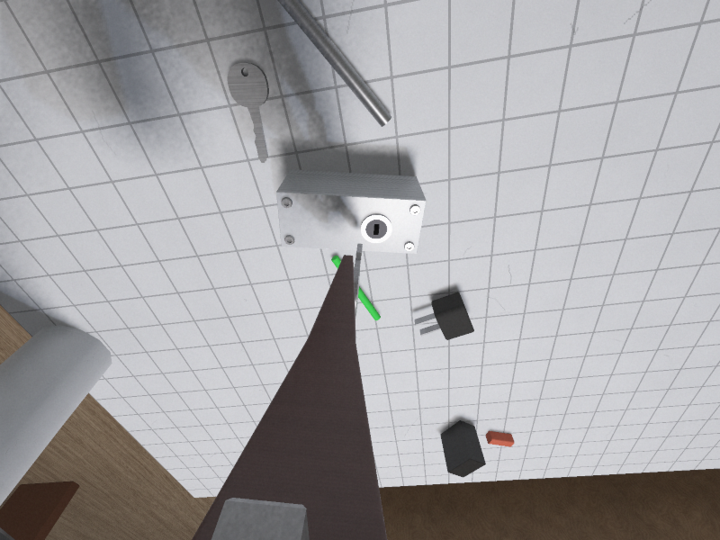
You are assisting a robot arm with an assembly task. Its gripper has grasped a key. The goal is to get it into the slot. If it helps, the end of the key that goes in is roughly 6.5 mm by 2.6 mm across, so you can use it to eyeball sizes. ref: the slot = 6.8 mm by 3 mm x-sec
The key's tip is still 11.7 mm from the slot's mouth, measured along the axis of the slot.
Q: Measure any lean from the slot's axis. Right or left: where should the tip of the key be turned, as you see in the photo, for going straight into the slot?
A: left
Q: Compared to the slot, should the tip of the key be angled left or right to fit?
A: Left.
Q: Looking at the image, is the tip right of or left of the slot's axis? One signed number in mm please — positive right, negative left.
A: -9.2
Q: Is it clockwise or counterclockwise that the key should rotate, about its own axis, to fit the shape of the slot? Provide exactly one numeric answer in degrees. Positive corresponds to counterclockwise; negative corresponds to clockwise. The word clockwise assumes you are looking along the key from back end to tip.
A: 0.0
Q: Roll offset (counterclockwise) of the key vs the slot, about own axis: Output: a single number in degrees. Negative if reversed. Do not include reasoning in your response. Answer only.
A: 0.0
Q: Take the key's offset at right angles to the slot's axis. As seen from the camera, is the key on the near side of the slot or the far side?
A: far
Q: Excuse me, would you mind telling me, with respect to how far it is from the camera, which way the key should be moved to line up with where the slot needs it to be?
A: Nearer the camera
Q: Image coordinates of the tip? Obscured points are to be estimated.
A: x=360, y=245
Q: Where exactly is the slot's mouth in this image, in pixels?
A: x=376, y=229
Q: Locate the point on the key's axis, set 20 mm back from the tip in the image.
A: x=357, y=265
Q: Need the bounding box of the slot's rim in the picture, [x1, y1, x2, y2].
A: [373, 223, 379, 234]
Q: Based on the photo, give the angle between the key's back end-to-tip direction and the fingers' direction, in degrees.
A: 0.0
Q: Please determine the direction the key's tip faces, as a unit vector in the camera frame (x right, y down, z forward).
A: [0.07, -0.56, 0.83]
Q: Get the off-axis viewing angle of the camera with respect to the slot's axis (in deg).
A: 27.0
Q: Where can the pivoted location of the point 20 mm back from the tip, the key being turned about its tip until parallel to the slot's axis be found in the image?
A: x=359, y=265
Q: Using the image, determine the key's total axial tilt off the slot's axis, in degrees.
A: 3.2
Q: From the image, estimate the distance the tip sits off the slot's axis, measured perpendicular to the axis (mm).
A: 9.8
